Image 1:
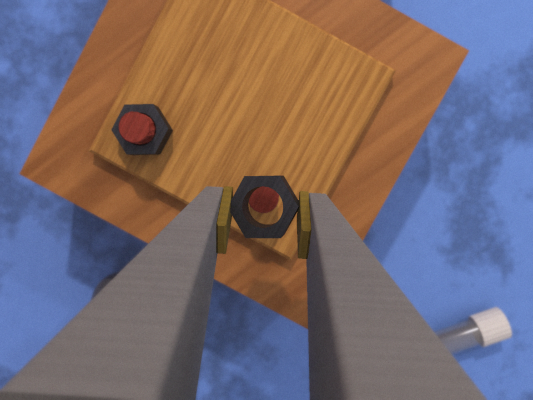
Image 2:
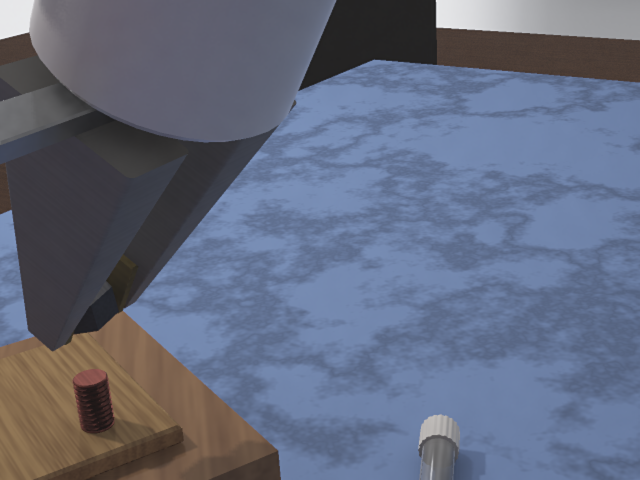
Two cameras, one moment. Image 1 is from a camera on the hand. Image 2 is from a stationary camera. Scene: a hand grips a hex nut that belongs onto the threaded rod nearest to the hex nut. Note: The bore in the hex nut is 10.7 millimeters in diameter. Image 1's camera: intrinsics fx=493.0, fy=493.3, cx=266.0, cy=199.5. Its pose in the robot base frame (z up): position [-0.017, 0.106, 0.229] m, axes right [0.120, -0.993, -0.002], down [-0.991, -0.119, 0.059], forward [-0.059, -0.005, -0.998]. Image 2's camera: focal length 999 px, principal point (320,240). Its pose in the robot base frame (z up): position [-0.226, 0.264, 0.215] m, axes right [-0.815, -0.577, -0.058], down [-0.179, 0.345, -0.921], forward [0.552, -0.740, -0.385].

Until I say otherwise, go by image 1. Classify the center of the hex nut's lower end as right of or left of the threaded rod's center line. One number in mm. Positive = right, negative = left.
1.3

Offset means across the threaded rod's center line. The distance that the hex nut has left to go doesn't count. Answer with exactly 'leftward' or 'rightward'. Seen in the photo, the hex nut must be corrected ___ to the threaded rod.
leftward

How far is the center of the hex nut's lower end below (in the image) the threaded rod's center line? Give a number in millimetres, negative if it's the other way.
1.0

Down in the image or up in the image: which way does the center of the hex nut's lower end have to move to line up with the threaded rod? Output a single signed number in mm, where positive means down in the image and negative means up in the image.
-1.0

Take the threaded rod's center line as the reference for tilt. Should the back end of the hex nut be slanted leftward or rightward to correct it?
It should be slanted rightward.
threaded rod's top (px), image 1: (263,197)
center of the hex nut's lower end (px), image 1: (267,205)
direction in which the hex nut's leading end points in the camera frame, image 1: [0.15, -0.05, 0.99]
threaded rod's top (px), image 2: (89,377)
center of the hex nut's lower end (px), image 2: (86,317)
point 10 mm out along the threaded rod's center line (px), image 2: (84,345)
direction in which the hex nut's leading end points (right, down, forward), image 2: [0.14, 0.86, 0.50]
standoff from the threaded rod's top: 18.4 mm
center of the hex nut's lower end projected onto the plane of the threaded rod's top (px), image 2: (95,375)
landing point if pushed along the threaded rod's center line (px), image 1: (267,201)
